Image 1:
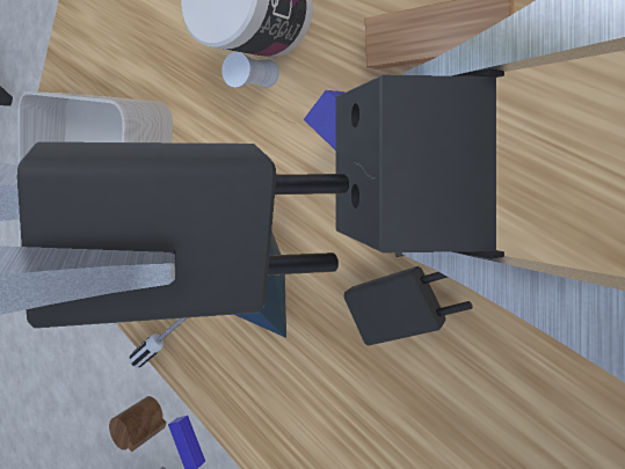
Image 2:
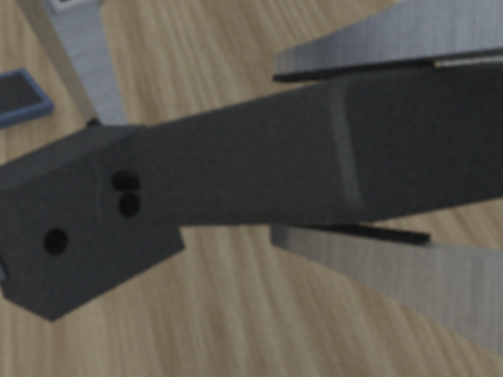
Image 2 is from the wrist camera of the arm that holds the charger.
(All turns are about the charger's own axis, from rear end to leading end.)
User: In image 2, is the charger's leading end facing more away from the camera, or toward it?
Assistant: Away
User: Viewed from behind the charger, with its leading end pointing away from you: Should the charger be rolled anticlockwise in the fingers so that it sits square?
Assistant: No
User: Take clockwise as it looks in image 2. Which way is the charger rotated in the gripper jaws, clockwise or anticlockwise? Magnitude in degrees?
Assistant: 7° anticlockwise
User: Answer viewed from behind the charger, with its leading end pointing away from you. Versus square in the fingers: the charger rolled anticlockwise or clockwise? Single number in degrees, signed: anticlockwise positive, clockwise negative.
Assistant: 7
